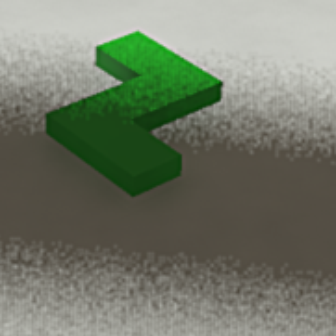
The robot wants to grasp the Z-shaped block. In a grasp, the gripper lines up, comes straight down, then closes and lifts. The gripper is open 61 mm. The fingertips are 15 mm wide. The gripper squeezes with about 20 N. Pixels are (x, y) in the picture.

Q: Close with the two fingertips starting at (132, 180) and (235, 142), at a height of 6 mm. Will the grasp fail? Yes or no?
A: Yes
